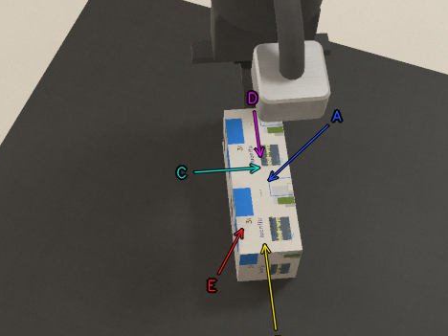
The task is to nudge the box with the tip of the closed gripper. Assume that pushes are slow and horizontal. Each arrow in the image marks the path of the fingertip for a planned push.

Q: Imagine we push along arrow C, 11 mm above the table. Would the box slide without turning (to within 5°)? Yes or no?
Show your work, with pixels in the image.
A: The push goes from (194, 172) to (258, 167).
In the image, it goes mostly right.
The center of mass is at (259, 192). Projected to the push's height, it's at (258, 200).
The push's line passes above the center of mass.
Pushing right, above the center of mass, turns it clockwise.
Answer: No
